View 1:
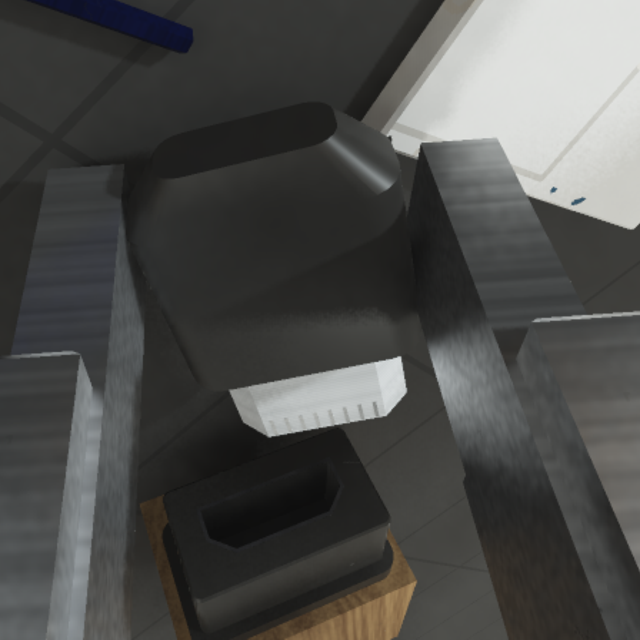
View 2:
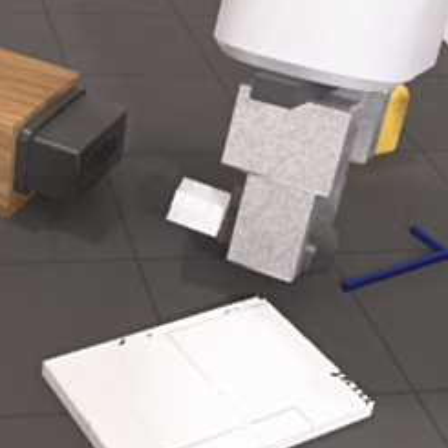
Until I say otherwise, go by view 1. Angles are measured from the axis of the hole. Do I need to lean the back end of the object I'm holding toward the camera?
Yes.
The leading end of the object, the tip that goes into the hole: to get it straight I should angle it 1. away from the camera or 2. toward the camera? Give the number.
1
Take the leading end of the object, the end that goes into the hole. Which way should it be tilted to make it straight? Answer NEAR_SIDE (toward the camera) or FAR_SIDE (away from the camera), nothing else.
FAR_SIDE
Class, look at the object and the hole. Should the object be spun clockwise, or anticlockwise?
anticlockwise
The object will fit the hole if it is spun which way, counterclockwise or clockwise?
counterclockwise
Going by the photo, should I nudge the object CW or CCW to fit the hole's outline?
Nudge it 17.5° CCW.
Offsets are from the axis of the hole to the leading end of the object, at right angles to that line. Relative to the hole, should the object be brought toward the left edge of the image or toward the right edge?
It should be brought toward the left edge.
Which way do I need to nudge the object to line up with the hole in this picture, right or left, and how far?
Left, 7 mm
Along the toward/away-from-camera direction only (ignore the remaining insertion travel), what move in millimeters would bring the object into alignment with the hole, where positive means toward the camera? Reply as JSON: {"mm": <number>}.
{"mm": 3}
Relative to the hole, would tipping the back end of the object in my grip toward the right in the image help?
Yes
